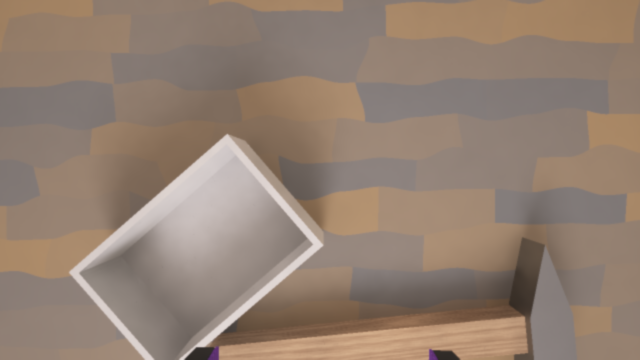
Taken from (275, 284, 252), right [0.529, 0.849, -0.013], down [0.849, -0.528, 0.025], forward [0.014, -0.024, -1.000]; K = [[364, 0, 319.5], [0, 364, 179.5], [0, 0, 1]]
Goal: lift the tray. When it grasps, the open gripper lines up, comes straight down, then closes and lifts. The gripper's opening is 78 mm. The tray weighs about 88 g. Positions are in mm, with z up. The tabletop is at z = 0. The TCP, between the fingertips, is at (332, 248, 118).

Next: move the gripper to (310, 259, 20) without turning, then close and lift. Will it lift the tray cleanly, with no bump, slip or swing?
Yes
